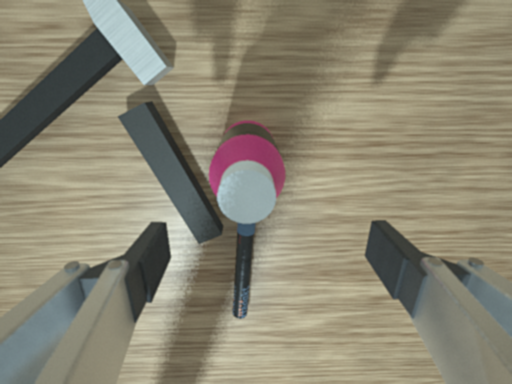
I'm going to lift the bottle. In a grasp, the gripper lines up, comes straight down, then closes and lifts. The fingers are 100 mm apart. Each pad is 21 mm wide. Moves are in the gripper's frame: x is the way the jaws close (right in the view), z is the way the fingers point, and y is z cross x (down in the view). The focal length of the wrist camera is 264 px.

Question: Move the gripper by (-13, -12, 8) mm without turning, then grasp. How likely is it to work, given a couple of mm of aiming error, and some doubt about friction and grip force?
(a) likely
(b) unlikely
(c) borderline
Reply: a

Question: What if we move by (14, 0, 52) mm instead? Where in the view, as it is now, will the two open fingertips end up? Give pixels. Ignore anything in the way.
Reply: (211, 197) and (356, 197)

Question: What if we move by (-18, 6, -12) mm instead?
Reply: (124, 265) and (337, 263)

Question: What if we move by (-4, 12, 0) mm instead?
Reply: (164, 259) and (356, 258)
